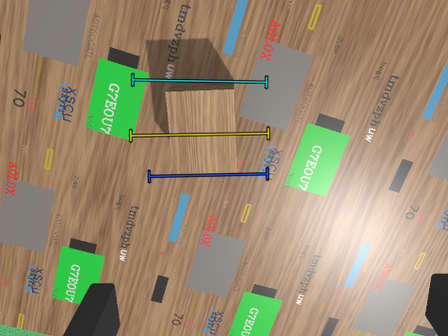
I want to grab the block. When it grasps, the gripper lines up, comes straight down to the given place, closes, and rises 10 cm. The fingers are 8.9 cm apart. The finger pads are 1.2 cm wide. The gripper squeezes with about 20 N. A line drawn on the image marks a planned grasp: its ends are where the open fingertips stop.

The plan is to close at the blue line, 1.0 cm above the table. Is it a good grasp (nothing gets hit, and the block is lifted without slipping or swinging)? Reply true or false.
false
